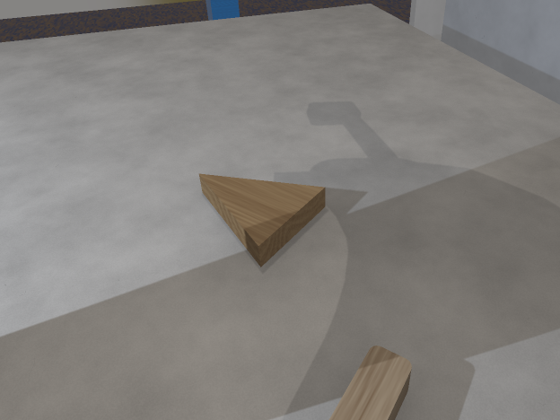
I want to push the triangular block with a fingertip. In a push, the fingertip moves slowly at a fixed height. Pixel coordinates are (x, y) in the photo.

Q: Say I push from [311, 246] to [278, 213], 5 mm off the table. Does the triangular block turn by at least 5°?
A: Yes.
